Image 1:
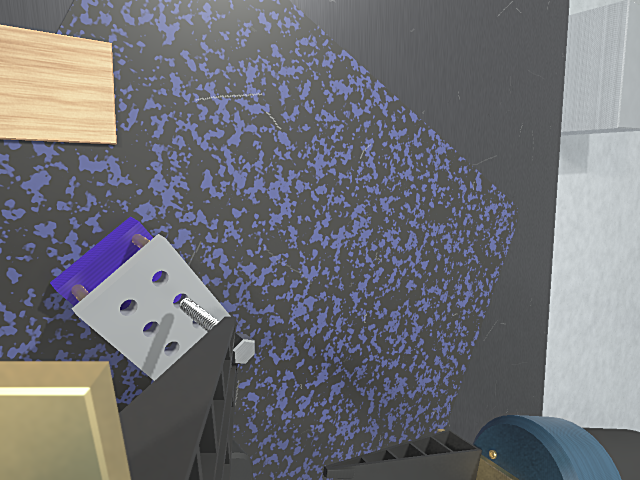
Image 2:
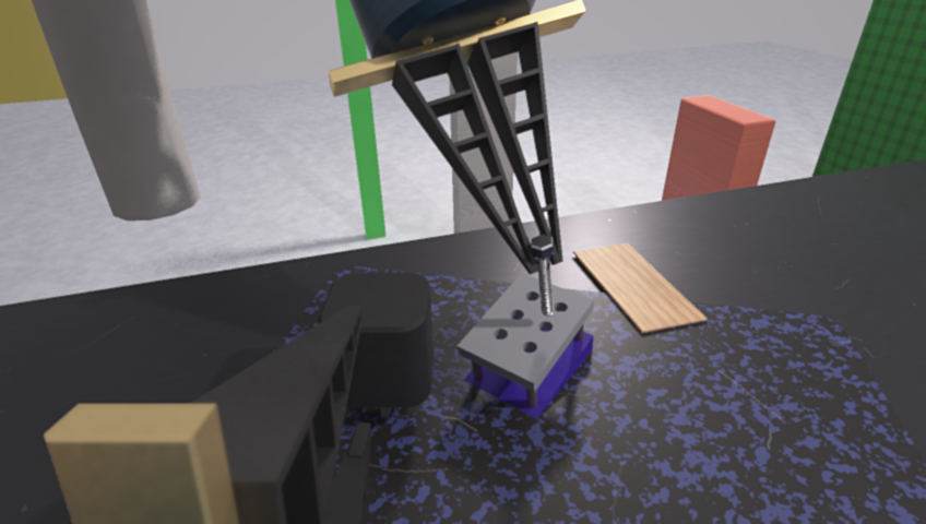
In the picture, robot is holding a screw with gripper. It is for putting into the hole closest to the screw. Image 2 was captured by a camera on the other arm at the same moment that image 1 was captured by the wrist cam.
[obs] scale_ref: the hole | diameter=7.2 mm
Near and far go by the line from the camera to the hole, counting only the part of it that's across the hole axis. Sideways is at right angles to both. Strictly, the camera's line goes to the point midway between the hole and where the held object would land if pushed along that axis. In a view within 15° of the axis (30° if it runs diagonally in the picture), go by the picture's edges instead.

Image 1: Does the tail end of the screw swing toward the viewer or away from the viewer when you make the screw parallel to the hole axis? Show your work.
If it were straight, the screw would be seen about 35° from end-on
It's seen about 37° from end-on
Its tail end leans 37 - 35 = 2° away from the viewer, so its tip points toward the viewer
So: Toward
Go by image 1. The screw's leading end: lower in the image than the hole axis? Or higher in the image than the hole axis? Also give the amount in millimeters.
0.2 mm higher
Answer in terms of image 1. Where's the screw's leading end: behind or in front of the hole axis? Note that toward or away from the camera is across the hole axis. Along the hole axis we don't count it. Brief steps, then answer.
Image 1: tip at [185, 304], hole at [180, 301]
Image 2: tip at [547, 311], hole at [545, 326]
Let g be the gap along the axis, d the offset away from image 1's camera, and s the offset downward in image 1
s ≈ -0.2 mm
In image 1 it looks 2.3 mm out along the axis: 0.57 g + 0.82 d = 2.3
In image 2 it looks 7.1 mm out along the axis: 0.67 g - 0.68 d + 0.3 s = 7.1
Solving: g = 7.9 mm, d = -2.7 mm
So: In front
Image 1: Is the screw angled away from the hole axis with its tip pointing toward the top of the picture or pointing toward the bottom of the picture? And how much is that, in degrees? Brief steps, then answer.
Tip at [185, 304]
30 mm back along its center line: [222, 334]
If it were straight, that would be at [222, 332]
The difference has a component of 1.5 px toward the bottom of the picture
At about 2.75 px/mm, that's 1.5 / 2.75 = 0.5 mm
Its tail end leans asin(0.5 / 30) = 1° that way, so its tip points toward the top of the picture
So: 1° up
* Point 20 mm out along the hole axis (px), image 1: [203, 318]
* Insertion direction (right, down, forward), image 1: [-0.67, -0.26, 0.70]
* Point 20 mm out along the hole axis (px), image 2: [544, 297]
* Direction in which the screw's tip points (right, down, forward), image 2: [0.16, 0.74, 0.65]
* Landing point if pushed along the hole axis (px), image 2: [548, 322]
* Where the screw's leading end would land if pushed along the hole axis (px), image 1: [177, 297]
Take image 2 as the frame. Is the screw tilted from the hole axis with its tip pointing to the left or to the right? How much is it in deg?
2° right
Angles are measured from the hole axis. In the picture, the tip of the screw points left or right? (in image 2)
right
